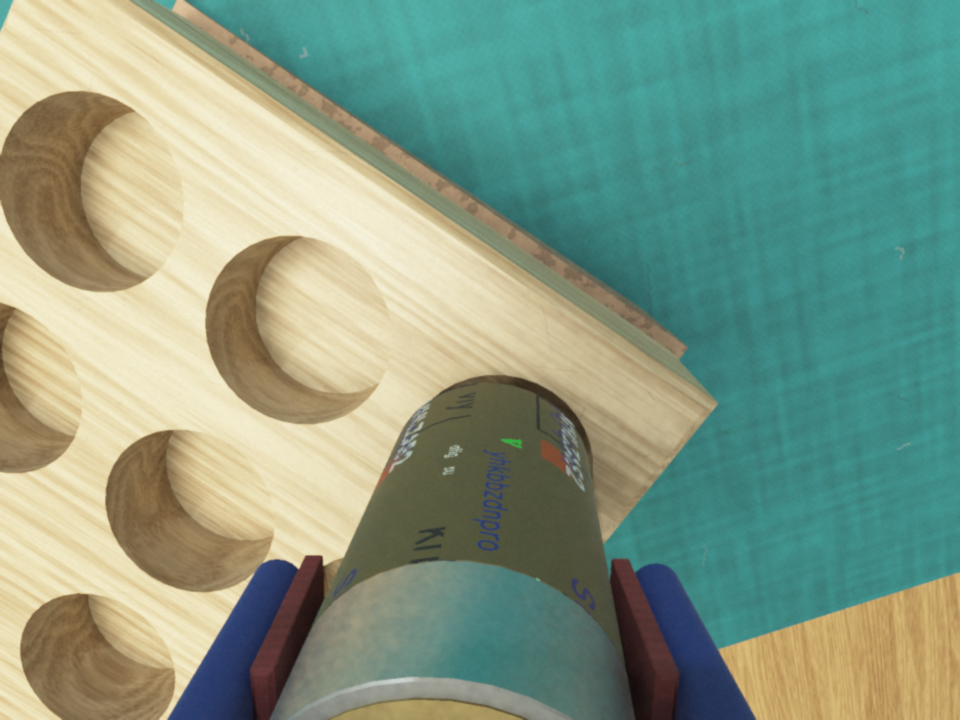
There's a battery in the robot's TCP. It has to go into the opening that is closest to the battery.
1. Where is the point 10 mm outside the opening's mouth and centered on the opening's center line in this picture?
(493, 489)
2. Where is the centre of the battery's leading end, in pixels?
(489, 474)
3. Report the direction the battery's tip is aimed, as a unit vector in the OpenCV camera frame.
[0.07, -0.31, 0.95]
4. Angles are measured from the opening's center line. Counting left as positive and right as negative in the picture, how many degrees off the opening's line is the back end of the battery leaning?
-2.0°
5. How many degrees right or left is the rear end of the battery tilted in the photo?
2.0° right.
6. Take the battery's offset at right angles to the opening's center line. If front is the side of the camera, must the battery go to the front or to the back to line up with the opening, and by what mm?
To the back, 1.2 mm.
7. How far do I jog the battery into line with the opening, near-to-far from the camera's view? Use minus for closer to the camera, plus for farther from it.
+1.2 mm
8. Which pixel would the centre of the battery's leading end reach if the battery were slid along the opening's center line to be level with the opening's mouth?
(492, 458)
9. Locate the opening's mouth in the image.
(497, 466)
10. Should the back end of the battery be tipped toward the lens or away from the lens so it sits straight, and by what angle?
Toward the lens, 5.2°
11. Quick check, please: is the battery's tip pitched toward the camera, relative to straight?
Yes
